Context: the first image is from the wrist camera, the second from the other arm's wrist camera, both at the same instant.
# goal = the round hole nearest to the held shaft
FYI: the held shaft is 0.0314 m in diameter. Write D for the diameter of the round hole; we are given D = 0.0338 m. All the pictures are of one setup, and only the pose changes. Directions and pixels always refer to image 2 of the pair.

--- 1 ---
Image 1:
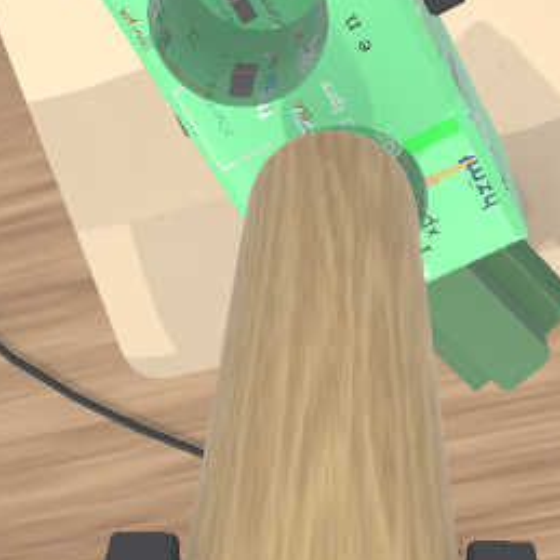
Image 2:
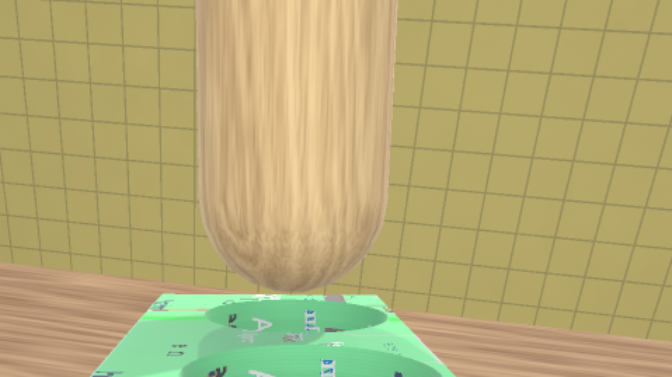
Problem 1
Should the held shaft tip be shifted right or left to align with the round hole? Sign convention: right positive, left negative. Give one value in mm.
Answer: 0.9
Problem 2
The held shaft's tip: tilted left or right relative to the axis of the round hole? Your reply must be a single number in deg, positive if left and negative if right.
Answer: 0
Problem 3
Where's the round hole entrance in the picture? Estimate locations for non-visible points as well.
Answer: [295, 314]
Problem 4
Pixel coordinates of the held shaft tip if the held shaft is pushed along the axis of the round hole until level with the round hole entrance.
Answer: [290, 322]

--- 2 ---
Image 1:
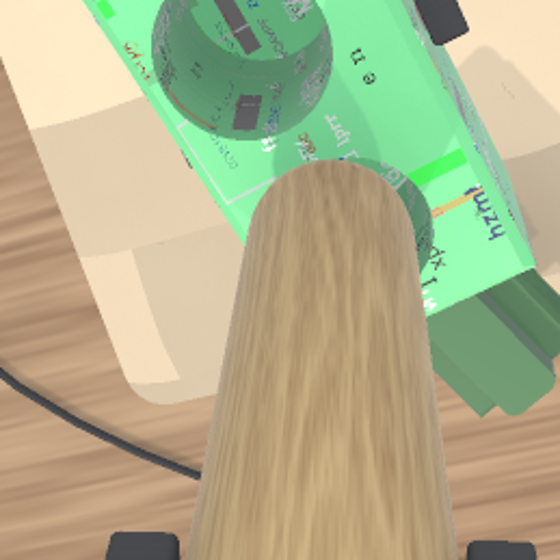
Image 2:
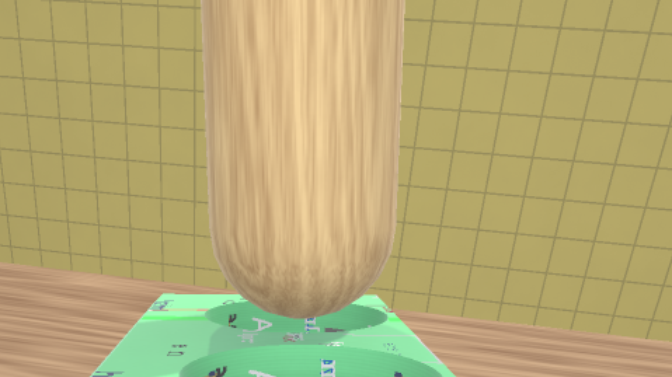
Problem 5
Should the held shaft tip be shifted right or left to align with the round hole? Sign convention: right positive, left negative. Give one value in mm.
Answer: -1.1
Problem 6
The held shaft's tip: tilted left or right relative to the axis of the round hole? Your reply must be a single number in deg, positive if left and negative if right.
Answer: -1
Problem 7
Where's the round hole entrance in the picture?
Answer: [295, 314]
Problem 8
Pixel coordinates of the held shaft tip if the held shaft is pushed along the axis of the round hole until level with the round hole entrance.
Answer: [301, 321]

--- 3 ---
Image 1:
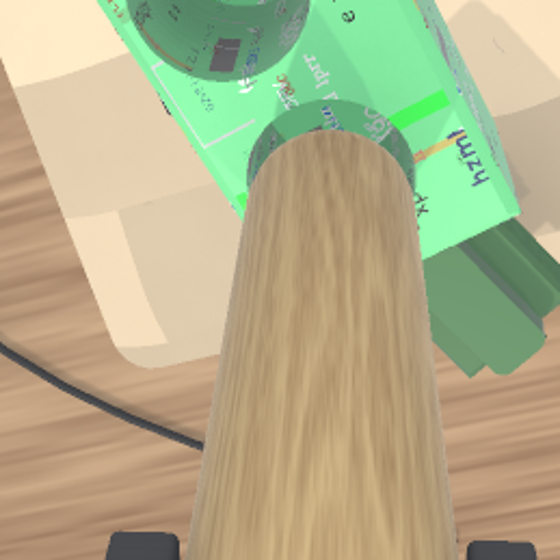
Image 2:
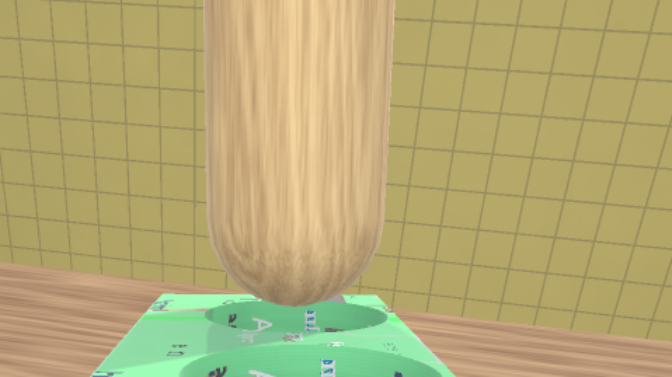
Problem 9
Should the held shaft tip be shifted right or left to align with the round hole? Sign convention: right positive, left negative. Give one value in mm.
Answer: 0.4
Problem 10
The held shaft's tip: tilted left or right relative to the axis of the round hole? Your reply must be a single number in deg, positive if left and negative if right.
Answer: 0
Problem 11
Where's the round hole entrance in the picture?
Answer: [295, 314]
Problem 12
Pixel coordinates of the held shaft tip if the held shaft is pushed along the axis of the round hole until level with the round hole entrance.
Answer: [293, 314]

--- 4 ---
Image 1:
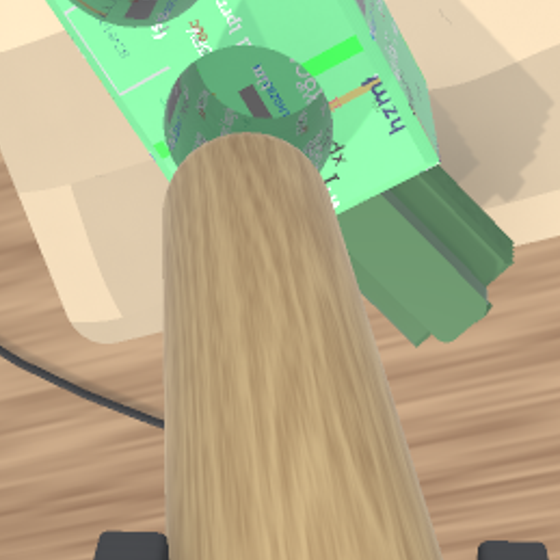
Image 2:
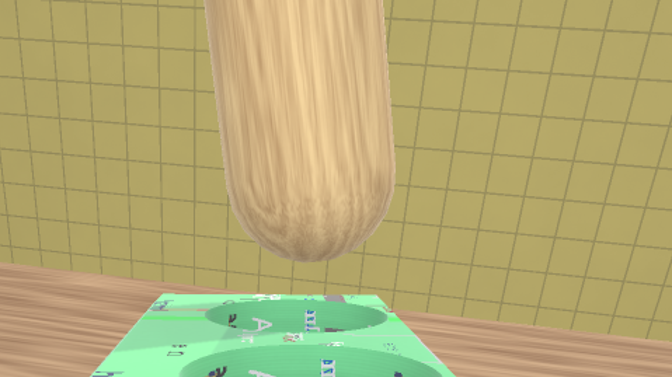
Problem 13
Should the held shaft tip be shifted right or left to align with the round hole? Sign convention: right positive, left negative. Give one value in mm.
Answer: -4.0
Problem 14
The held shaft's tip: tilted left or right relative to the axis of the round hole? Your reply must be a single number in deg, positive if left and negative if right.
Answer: -7
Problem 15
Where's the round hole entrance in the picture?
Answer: [295, 314]
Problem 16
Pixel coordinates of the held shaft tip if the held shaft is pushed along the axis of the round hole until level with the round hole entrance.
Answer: [317, 308]

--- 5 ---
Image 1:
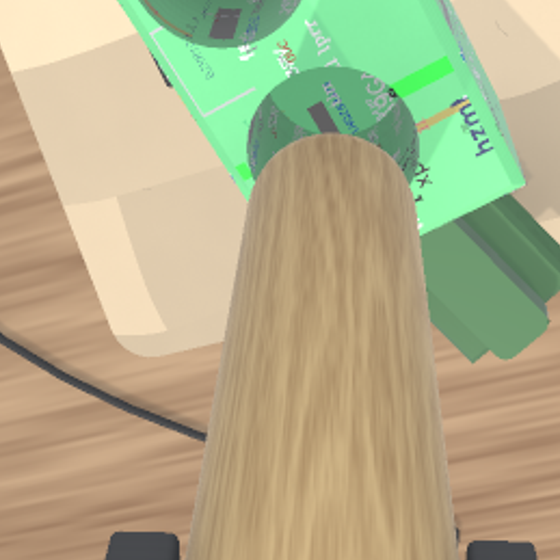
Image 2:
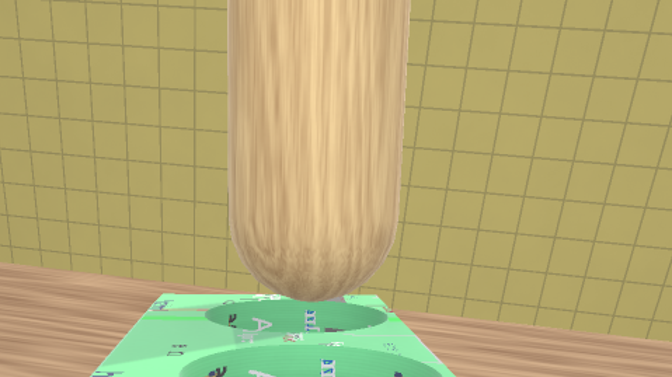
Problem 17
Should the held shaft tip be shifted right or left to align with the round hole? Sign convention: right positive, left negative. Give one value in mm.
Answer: -2.8
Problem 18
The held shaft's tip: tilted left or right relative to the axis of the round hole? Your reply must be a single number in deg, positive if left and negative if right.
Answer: 0
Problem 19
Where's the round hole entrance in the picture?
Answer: [295, 314]
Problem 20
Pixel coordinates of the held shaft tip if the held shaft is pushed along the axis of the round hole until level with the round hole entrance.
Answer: [310, 309]
